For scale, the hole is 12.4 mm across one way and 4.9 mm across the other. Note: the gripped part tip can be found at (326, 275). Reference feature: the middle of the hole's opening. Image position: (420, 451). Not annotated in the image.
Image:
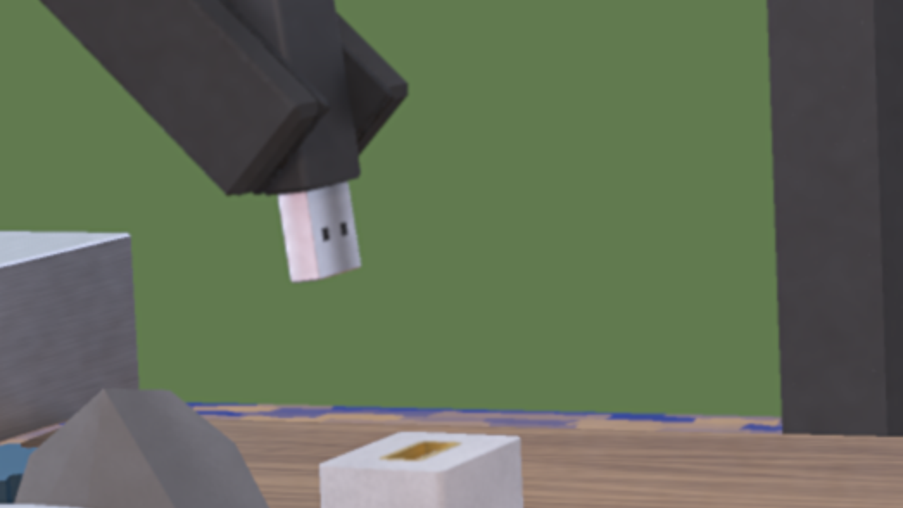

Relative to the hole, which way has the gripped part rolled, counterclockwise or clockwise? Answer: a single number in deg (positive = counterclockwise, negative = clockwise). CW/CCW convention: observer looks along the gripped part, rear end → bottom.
0

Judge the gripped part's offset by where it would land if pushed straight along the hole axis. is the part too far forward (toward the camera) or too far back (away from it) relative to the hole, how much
too far forward, 6.2 mm

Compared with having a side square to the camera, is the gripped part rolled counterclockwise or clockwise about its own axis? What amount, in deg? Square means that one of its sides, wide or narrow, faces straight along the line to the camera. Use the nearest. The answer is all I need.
clockwise, 29°

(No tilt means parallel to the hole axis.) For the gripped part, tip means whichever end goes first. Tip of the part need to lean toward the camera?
No

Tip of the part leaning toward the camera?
Yes

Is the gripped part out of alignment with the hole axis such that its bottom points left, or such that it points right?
right

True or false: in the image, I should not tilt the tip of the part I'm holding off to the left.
False

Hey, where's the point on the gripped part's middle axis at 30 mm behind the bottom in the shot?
(292, 54)

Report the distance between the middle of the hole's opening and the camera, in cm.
47.3 cm

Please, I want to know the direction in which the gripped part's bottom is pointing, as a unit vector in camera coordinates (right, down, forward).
[0.16, 0.99, 0.06]

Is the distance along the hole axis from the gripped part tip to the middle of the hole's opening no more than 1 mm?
no

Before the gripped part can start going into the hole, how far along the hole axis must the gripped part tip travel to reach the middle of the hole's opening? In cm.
2.56 cm

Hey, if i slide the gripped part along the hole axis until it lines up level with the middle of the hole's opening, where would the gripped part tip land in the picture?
(336, 463)

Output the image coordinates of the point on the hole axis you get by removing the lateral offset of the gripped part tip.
(412, 265)
